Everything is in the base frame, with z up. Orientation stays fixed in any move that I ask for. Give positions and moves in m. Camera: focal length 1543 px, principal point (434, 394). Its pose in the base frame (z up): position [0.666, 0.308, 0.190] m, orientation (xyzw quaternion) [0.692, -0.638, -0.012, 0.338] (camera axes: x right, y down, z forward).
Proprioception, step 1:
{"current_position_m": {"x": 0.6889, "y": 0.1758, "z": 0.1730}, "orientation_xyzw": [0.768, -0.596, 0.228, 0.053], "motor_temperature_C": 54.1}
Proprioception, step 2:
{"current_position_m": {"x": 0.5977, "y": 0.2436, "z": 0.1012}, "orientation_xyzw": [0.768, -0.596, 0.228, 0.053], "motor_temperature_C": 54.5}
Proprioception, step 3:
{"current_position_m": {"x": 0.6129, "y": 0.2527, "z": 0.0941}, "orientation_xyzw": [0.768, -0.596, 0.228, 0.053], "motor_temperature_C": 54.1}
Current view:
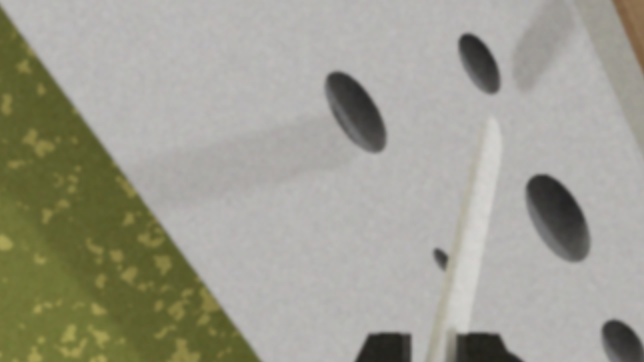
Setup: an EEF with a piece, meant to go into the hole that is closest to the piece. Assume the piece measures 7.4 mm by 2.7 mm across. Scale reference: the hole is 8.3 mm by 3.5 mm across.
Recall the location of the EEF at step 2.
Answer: {"x": 0.5977, "y": 0.2436, "z": 0.1012}
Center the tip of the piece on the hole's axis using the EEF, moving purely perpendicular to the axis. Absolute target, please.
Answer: {"x": 0.6149, "y": 0.2540, "z": 0.0943}
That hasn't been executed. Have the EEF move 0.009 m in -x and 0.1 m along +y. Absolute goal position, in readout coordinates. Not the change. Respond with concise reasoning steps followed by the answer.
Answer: Now at {"x": 0.6129, "y": 0.2527, "z": 0.0941}
Move by {"x": -0.0090, "y": 0.1000, "z": 0.0000}
x: 0.6129 - 0.0090 = 0.6039
y: 0.2527 + 0.1000 = 0.3527
z: 0.0941 + 0.0000 = 0.0941
Answer: {"x": 0.6039, "y": 0.3527, "z": 0.0941}
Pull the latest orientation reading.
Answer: [0.768, -0.596, 0.228, 0.053]
